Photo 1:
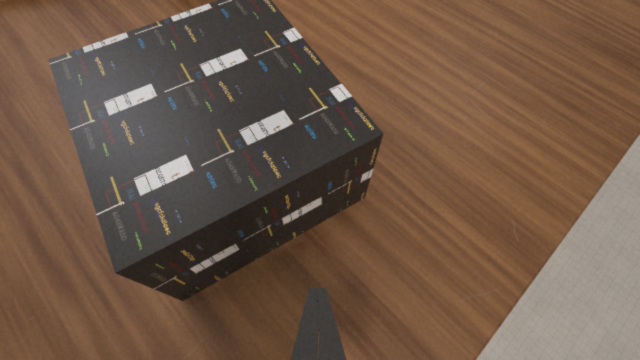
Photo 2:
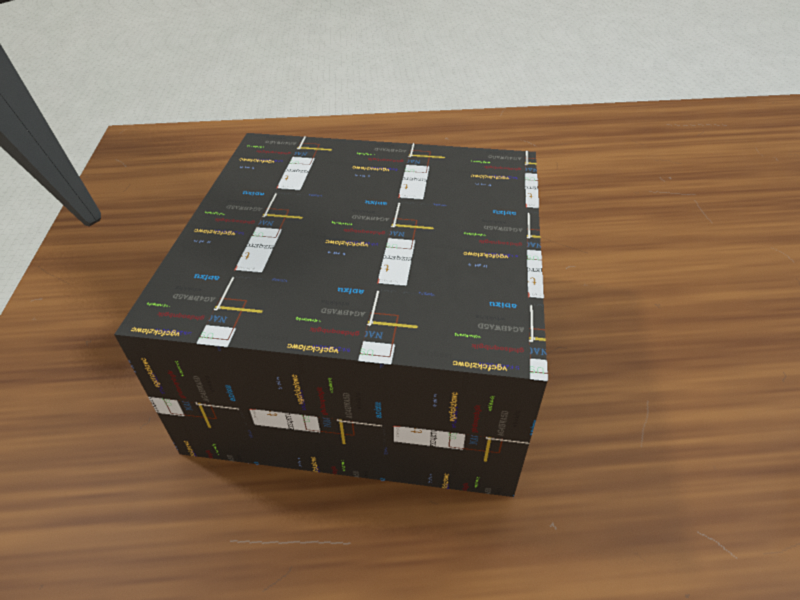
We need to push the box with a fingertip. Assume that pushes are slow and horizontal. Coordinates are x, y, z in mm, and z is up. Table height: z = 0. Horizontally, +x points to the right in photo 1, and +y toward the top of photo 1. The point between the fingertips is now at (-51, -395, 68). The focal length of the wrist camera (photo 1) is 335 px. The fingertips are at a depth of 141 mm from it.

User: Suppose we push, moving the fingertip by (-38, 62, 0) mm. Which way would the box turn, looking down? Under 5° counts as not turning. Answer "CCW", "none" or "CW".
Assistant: none

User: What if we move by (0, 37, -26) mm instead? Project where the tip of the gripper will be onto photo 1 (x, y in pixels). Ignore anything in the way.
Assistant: (317, 228)

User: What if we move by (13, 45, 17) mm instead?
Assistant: (346, 178)

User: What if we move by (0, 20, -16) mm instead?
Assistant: (317, 255)

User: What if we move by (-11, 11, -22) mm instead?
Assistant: (294, 276)
